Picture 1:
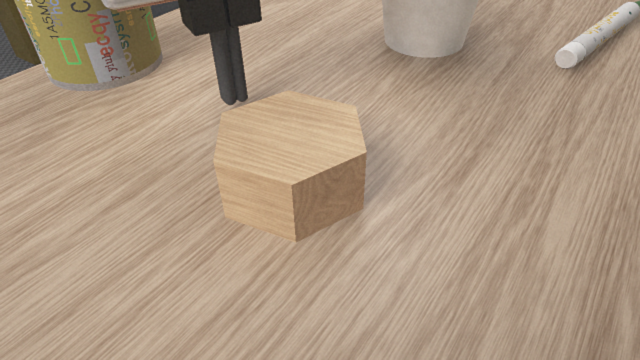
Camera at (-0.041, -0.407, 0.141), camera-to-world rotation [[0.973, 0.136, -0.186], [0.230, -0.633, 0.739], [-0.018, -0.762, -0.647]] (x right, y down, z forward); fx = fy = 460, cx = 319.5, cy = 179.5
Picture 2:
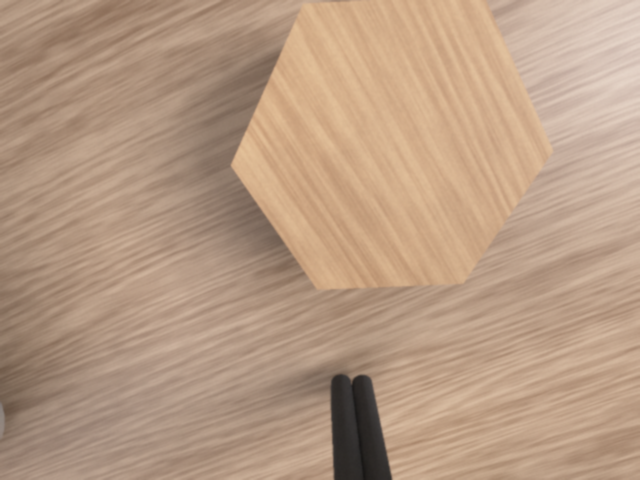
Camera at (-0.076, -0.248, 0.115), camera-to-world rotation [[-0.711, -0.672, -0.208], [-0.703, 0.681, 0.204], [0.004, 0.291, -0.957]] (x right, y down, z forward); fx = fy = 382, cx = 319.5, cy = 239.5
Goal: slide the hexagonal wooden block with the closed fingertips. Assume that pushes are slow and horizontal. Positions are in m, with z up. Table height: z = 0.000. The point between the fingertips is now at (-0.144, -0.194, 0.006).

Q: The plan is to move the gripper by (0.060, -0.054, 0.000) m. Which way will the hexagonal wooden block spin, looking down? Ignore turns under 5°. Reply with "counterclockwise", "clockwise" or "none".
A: clockwise
